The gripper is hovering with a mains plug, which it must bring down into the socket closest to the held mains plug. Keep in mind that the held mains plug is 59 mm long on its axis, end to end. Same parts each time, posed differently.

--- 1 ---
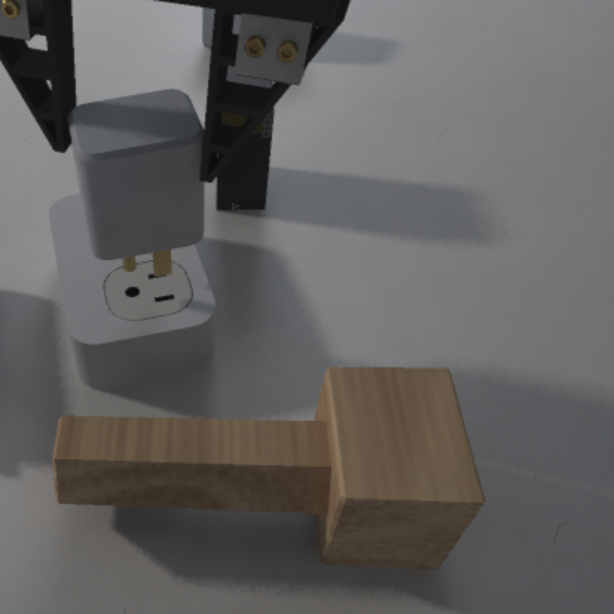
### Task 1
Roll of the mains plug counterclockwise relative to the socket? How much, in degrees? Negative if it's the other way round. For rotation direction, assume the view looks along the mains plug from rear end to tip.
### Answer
0
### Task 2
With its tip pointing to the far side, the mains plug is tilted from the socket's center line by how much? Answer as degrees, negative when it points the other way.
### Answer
0
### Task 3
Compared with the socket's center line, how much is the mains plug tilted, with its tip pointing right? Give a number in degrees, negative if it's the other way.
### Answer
0
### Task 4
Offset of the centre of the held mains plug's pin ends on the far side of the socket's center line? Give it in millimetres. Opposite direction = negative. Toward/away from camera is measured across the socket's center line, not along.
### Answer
0.4

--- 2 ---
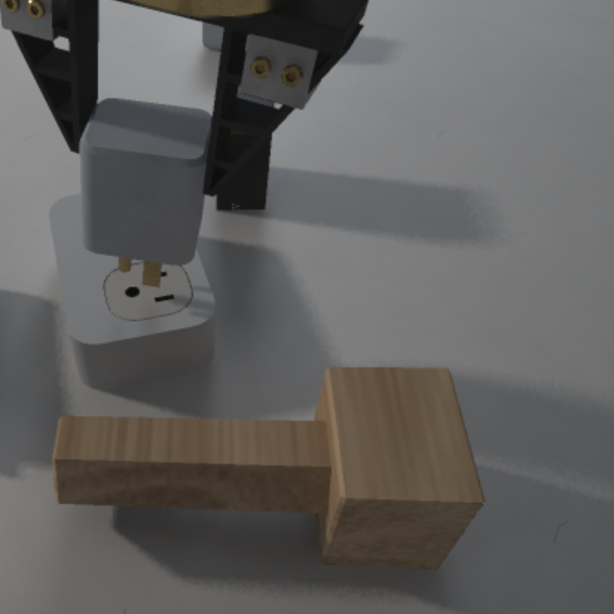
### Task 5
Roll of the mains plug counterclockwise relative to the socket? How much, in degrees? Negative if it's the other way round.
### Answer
-21
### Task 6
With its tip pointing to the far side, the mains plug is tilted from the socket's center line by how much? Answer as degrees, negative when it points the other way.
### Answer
0
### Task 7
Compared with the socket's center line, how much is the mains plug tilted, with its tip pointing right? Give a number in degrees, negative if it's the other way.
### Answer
-7
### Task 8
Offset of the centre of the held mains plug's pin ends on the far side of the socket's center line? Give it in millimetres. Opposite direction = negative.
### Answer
-0.1

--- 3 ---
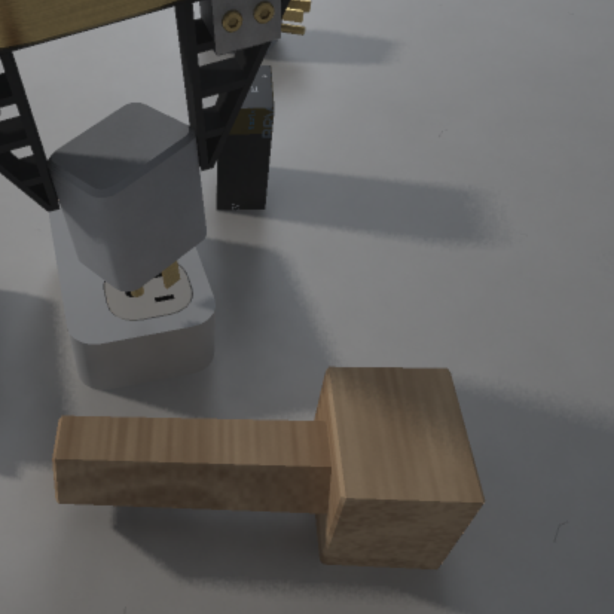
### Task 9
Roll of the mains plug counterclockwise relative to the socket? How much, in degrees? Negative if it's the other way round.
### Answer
30
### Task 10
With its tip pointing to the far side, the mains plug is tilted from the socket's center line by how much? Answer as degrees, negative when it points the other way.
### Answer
1
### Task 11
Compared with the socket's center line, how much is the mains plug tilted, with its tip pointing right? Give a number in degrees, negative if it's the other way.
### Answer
6
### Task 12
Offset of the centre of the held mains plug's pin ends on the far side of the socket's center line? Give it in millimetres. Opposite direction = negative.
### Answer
-8.5

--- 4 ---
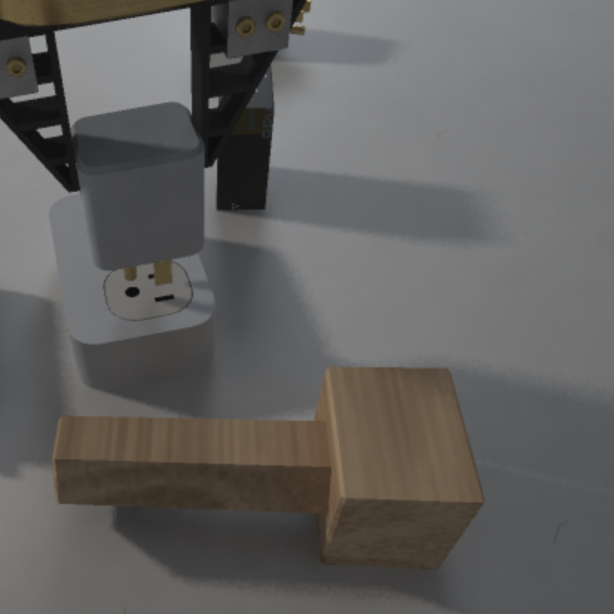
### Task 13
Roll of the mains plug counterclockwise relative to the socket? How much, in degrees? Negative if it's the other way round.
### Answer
0
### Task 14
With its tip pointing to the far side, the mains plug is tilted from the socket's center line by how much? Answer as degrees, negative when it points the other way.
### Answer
0
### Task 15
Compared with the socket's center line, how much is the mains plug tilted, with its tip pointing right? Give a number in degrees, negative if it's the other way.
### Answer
0
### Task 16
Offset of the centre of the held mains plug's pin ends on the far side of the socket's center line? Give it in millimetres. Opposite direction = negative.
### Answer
0.0

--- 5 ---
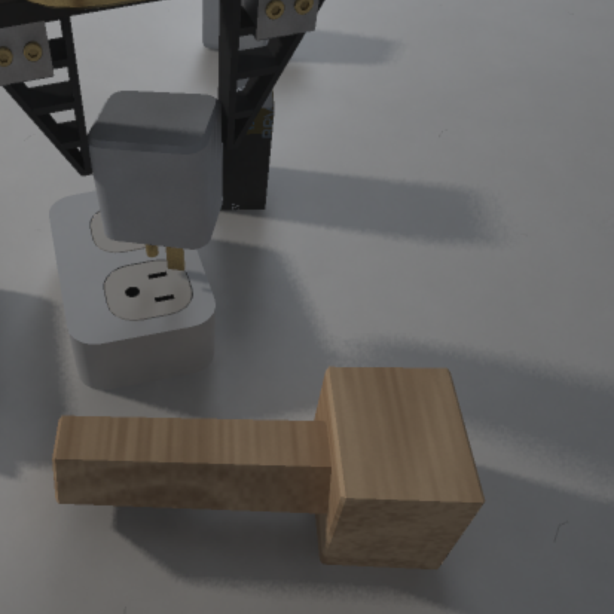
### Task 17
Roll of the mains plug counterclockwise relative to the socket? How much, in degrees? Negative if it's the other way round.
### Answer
-27
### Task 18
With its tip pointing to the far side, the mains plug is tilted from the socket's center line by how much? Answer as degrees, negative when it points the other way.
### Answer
1
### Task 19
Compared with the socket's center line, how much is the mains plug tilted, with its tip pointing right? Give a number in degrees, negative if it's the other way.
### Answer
2
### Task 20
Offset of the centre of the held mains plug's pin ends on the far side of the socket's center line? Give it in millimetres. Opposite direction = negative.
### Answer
9.7

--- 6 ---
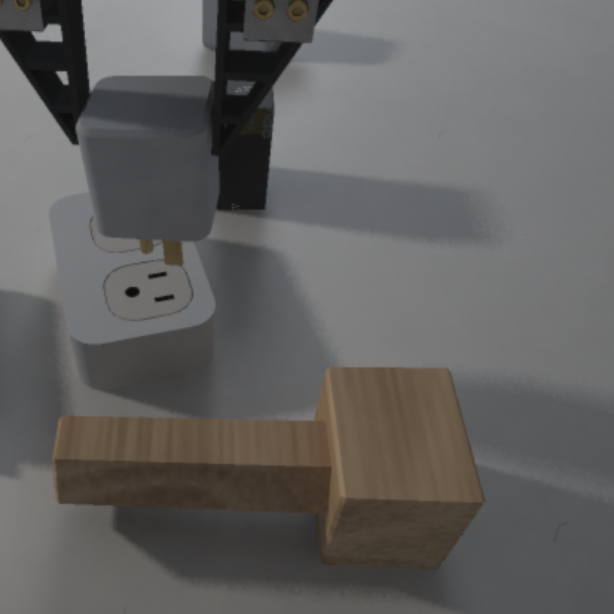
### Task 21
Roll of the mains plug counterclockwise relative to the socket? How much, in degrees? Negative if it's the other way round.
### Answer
-22
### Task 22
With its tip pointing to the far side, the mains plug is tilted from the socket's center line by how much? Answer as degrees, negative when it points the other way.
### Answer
1
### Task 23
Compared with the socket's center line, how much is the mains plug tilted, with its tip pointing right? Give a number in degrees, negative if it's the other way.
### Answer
2
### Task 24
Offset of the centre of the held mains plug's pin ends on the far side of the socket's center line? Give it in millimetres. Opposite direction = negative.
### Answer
0.6

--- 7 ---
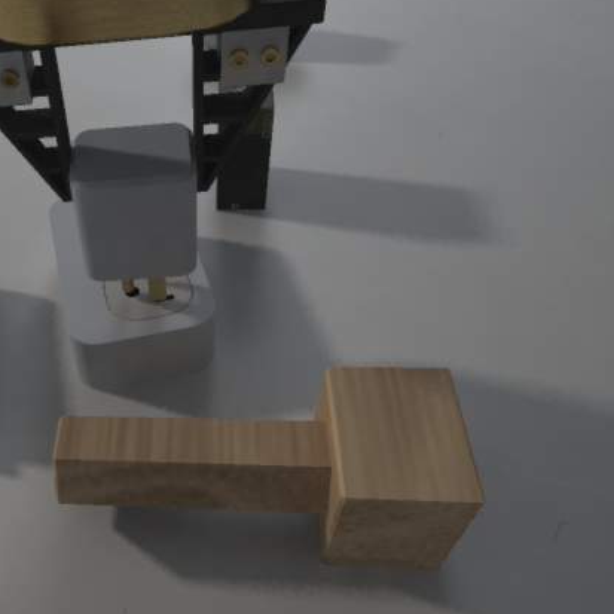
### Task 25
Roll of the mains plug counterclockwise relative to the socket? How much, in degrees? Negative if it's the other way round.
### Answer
-10
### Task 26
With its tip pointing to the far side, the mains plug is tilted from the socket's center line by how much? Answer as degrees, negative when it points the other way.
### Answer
0
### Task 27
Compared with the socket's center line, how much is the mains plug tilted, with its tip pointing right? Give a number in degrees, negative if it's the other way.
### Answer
0
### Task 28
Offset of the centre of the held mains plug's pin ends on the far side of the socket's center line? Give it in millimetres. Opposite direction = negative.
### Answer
-2.0

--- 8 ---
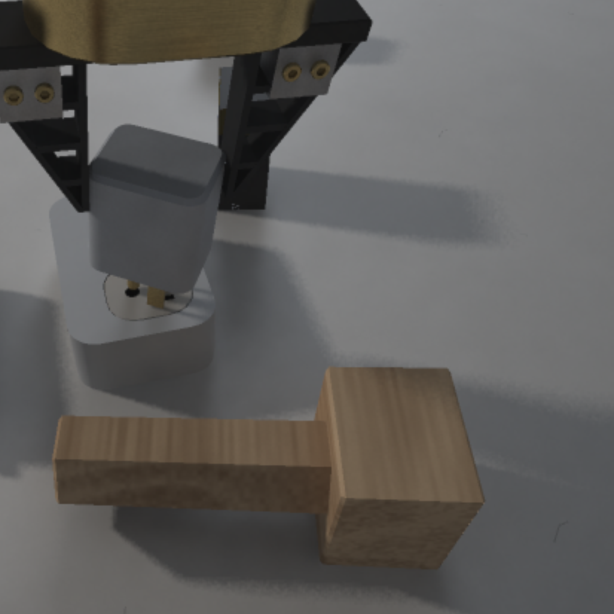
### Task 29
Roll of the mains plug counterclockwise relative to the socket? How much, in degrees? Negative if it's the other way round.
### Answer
-31
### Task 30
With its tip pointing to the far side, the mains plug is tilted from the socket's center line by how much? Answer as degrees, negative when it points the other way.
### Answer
3
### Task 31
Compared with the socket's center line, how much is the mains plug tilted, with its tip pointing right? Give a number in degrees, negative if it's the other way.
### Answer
-6
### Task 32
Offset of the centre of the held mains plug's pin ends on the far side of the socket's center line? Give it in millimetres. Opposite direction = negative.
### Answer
-1.7
